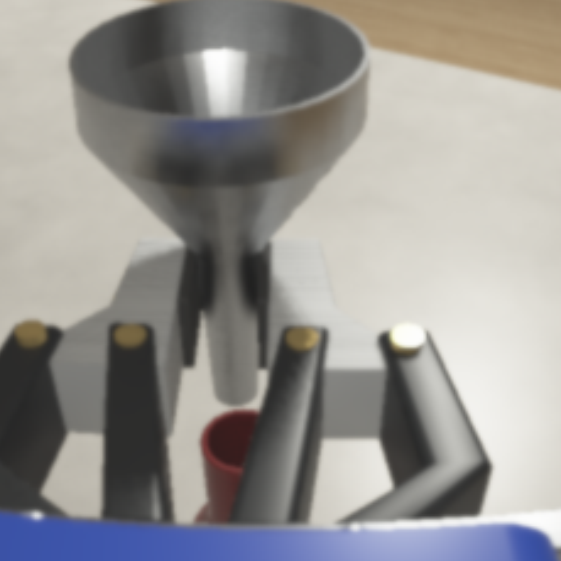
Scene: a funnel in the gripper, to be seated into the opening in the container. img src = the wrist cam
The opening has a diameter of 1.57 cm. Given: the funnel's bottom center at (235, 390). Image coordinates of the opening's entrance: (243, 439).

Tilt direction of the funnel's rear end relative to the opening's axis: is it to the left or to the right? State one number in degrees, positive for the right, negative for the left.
+0.1
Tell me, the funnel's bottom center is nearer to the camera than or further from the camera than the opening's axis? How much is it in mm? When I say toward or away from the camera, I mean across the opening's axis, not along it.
2 mm nearer
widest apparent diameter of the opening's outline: 74 px
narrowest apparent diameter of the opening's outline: 55 px
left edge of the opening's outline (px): (206, 441)
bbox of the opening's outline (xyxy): [206, 412, 280, 467]
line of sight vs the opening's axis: 39.1°
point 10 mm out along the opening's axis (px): (241, 409)
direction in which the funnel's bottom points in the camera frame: [0.00, 0.89, 0.46]
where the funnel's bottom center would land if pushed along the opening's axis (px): (239, 446)
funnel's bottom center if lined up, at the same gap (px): (240, 382)
